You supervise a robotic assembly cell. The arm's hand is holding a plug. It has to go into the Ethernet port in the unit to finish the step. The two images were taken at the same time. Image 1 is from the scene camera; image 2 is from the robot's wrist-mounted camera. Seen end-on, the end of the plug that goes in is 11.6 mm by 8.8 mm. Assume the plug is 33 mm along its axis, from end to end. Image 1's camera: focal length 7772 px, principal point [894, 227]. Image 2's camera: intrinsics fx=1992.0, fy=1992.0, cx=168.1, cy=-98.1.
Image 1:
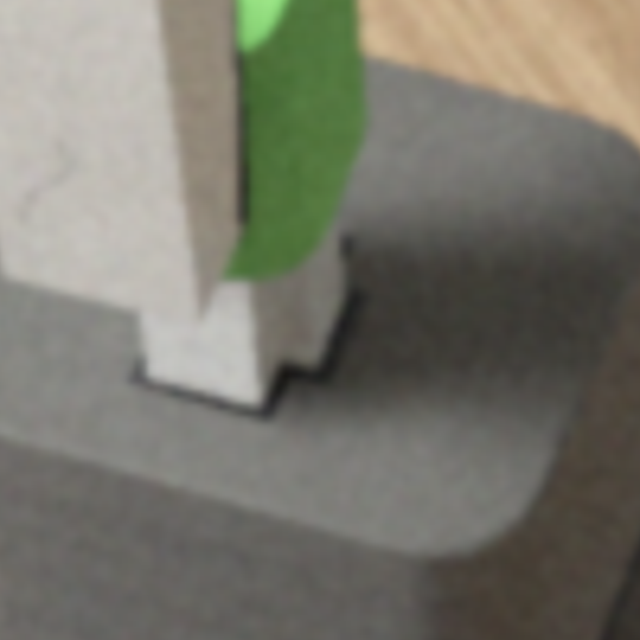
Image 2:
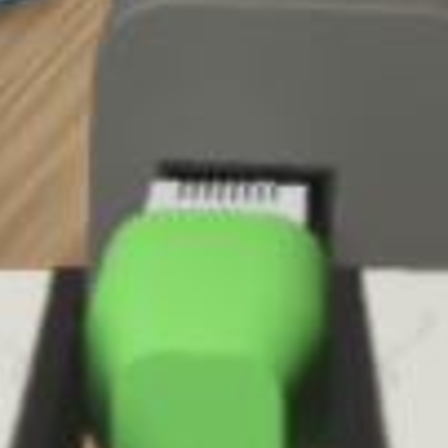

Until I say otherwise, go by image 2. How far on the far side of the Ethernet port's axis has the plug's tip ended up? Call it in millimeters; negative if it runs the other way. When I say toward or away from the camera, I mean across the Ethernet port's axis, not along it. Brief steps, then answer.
Image 2: tip at [229, 223], Ethernet port at [244, 215]
Image 1: tip at [237, 311], Ethernet port at [243, 309]
Let g be the gap along the axis, d the offset away from image 2's camera, and s the offset to the right in image 2
s ≈ -1.1 mm
In image 2 it looks 0.7 mm out along the axis: 0.36 g + 0.93 d + 0.01 s = 0.7
In image 1 it looks -0.1 mm out along the axis: 0.58 g - 0.34 d + 0.74 s = -0.1
Solving: g = 1.4 mm, d = 0.2 mm
Answer: +0.2
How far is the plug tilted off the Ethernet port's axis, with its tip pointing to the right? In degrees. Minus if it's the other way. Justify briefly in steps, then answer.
Tip at [229, 223]
30 mm back along its center line: [200, 401]
If it were straight, that would be at [218, 402]
The difference has a component of 18.3 px to the left
At about 16.07 px/mm, that's 18.3 / 16.07 = 1.1 mm
Its rear end leans asin(1.1 / 30) = 2° that way, so its tip points to the right
Answer: +2
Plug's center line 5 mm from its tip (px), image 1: [232, 262]
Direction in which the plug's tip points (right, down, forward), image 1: [-0.02, 0.56, 0.83]
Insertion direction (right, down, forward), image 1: [-0.03, 0.59, 0.81]
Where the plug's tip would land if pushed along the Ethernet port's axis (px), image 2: [229, 216]
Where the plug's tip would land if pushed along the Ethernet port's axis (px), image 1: [238, 325]
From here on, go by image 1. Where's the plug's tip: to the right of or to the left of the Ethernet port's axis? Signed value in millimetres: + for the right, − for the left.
-0.3
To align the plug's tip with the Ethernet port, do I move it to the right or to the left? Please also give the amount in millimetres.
0.3 mm right
